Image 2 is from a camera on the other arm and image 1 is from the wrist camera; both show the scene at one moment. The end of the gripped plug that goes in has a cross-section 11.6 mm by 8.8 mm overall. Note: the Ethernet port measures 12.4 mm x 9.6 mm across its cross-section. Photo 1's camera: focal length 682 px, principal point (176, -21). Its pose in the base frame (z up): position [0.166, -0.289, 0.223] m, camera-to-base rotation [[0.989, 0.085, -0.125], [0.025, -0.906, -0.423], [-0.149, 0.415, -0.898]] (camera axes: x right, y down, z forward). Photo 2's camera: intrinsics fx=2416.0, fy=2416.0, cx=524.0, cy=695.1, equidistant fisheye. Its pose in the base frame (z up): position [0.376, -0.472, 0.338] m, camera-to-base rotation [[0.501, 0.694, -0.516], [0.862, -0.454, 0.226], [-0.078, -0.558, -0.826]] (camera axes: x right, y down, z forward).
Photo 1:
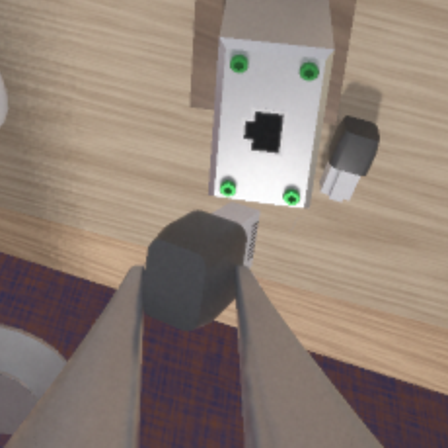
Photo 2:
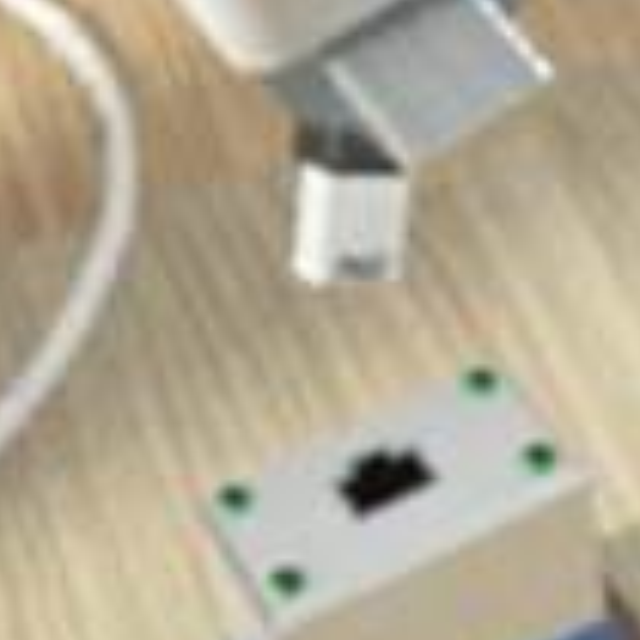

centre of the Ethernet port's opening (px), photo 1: (267, 132)
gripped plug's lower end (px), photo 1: (241, 233)
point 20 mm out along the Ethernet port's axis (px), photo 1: (264, 185)
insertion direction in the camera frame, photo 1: [0.15, -0.41, 0.90]
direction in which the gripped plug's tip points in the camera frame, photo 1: [0.45, 0.06, 0.89]
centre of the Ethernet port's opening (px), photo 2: (386, 482)
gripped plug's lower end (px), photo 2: (346, 277)
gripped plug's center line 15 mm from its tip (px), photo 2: (358, 165)
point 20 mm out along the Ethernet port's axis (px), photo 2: (367, 389)
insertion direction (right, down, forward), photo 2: [0.08, 0.56, 0.83]
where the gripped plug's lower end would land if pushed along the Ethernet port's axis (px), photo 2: (381, 458)
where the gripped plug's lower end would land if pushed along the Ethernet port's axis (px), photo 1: (250, 125)

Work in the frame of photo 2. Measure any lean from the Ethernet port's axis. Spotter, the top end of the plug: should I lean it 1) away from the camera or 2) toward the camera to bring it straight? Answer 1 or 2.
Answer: 2

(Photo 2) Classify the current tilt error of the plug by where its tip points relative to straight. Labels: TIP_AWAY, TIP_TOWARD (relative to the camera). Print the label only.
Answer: TIP_TOWARD

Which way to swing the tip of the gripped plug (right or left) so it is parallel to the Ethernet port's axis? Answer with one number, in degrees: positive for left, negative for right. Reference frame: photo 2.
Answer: -16

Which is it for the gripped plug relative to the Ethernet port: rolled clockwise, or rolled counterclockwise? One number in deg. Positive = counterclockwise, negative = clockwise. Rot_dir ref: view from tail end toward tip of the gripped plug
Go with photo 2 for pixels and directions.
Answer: +1

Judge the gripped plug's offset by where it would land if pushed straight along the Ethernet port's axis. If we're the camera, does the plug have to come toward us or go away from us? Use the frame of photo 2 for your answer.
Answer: toward us

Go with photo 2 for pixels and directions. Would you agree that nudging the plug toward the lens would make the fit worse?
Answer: No
